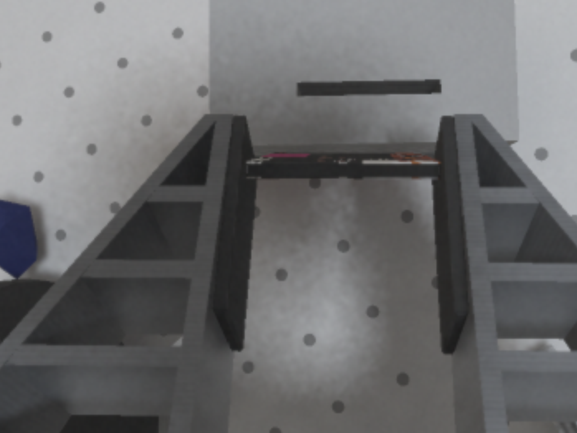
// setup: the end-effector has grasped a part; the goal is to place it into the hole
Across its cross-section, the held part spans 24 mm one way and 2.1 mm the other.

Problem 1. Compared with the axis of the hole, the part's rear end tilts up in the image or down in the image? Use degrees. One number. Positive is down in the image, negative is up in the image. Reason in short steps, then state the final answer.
Leading end at (346, 158)
30 mm back along its center line: (343, 169)
If it were straight, that would be at (346, 134)
The difference has a component of 34.5 px down in the image
At about 7.89 px/mm, that's 34.5 / 7.89 = 4.4 mm
Its rear end leans asin(4.4 / 30) = 8° that way, so its leading end points up in the image
Answer: 8
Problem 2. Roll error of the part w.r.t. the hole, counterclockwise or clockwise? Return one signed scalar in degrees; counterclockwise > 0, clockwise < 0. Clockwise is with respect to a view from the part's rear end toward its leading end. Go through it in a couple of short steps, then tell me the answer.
Across its leading end, its midline runs from (274, 158) to (419, 159)
Matched to the hole, that would run from (274, 160) to (419, 157)
So it's rolled about 1° clockwise
Answer: -1
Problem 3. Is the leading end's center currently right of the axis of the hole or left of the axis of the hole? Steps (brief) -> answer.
Leading end at (346, 158), hole at (368, 87)
Gap along the axis ≈ 1.5 mm
Pushed straight in, it lands at (346, 159)
Its miss has a component of 22.1 px left
Scale that way ≈ 5.95 px/mm
Offset = 22.1 / 5.95 = 3.7 mm
Answer: left
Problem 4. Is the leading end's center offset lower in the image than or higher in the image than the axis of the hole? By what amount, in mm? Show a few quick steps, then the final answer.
Leading end at (346, 158), hole at (368, 87)
Gap along the axis ≈ 1.5 mm
Pushed straight in, it lands at (346, 159)
Its miss has a component of 71.8 px down in the image
Scale that way ≈ 5.89 px/mm
Offset = 71.8 / 5.89 = 12.2 mm
Answer: 12.2 mm lower
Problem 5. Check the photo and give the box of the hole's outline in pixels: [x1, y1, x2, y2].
[296, 79, 441, 96]
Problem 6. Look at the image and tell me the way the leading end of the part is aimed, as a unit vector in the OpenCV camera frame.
[0.04, -0.07, 1.00]
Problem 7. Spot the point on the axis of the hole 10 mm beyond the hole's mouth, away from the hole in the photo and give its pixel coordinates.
(370, 75)
